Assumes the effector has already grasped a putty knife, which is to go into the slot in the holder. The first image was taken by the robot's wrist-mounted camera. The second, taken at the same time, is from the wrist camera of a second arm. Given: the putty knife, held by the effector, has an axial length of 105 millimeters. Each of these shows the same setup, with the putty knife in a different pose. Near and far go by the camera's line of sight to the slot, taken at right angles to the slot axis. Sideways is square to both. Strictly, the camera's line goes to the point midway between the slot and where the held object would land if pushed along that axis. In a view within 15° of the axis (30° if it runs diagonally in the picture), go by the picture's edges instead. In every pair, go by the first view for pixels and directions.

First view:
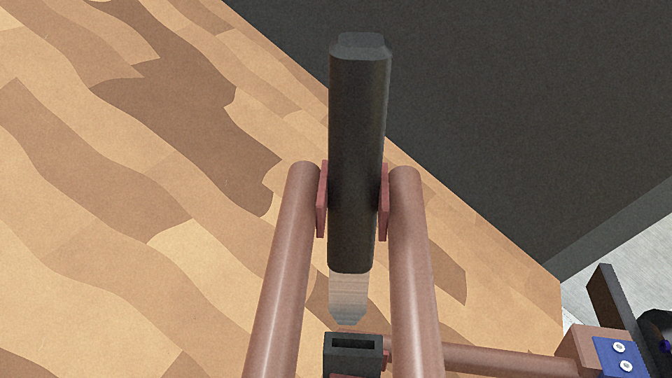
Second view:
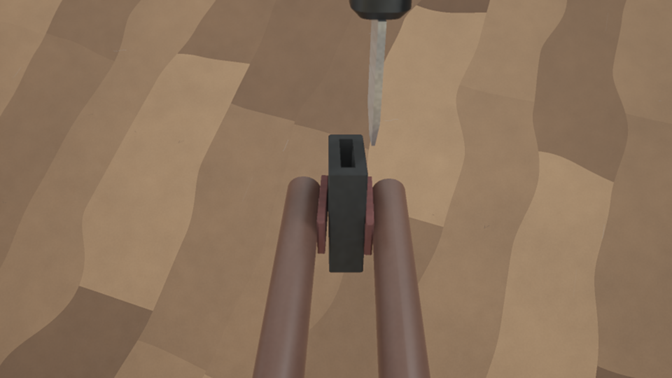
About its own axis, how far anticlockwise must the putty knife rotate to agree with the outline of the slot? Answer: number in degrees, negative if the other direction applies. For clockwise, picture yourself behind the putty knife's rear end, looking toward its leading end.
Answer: -1
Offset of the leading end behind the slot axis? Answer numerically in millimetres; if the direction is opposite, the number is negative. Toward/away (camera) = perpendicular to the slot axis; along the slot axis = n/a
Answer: 6.6
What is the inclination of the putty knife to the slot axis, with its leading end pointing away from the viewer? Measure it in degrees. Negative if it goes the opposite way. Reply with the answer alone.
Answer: 0
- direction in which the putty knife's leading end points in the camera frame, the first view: [-0.01, 0.78, 0.63]

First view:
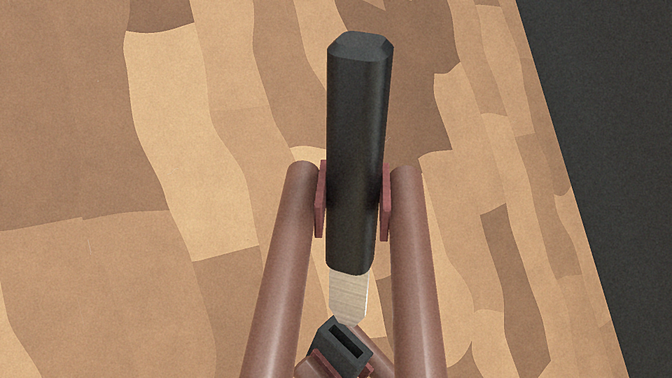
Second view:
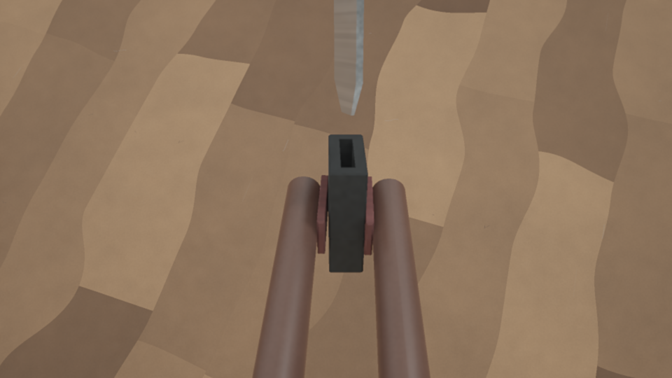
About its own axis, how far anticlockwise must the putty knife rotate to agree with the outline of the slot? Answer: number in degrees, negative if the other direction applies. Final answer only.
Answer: -22
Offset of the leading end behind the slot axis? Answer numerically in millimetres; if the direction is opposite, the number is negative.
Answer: 0.9
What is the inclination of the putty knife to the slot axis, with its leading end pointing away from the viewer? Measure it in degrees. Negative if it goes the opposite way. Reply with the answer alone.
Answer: -4
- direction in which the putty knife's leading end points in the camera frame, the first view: [-0.01, 0.78, 0.63]

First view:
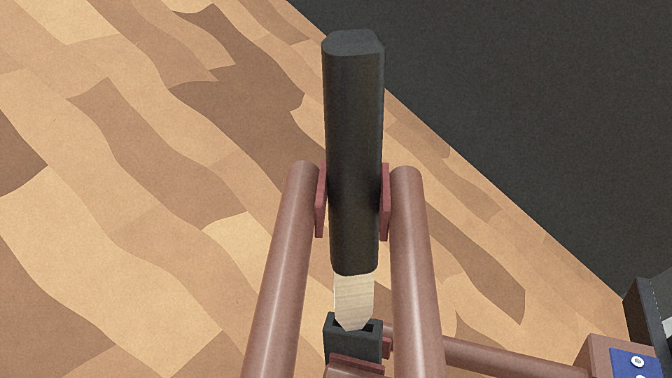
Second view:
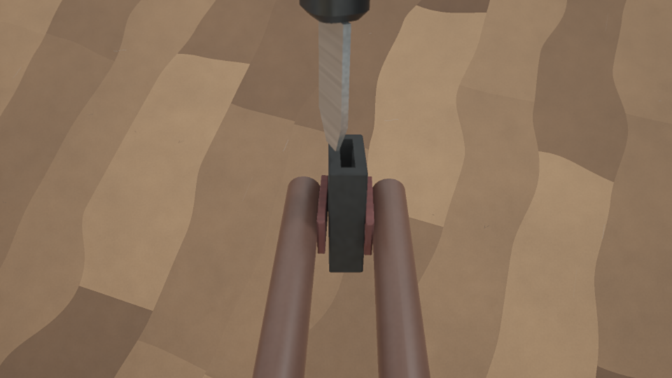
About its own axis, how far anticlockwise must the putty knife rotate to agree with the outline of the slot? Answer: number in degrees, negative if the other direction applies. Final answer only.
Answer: -23
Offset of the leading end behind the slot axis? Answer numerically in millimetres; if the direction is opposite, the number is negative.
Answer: -4.0
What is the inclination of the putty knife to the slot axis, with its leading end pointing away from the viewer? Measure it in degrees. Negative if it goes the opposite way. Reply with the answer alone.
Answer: 0
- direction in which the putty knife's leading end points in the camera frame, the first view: [0.03, 0.80, 0.60]

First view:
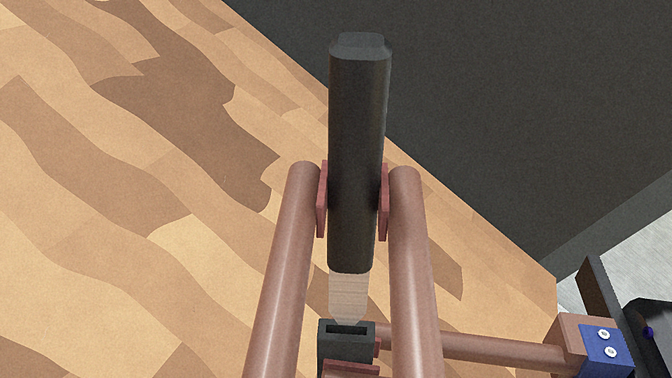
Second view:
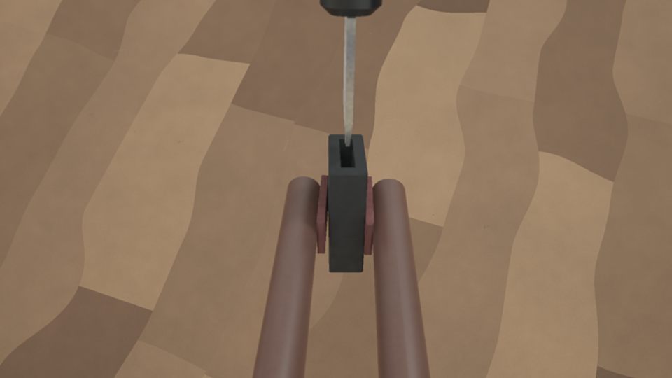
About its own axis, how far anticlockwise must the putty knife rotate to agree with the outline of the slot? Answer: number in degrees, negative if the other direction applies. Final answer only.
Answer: 0
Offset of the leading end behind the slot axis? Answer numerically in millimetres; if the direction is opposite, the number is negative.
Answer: 0.0
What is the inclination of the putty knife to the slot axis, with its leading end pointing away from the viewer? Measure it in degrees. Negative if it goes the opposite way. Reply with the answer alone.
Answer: 0
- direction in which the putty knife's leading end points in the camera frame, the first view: [-0.01, 0.78, 0.63]
